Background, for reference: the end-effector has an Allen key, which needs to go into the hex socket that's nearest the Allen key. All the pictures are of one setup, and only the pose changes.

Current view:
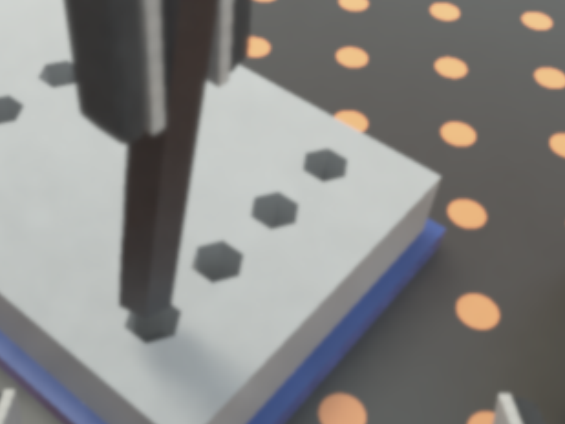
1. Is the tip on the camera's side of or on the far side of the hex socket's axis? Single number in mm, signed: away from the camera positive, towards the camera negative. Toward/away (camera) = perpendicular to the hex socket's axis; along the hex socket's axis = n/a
-1.6
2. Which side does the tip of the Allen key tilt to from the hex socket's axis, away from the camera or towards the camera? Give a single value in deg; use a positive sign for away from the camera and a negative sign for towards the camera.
+4
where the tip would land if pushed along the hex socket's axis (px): (147, 328)
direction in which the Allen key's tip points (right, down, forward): [-0.15, 0.61, 0.78]

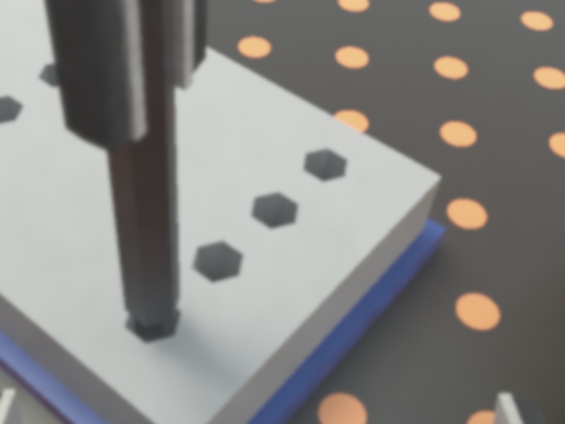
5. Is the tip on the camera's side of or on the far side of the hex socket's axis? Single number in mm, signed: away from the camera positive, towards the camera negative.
-0.1
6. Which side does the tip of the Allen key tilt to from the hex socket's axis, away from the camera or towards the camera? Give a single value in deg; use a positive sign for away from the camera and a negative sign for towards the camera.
0
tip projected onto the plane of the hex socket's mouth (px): (153, 319)
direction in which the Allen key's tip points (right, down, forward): [-0.04, 0.66, 0.75]
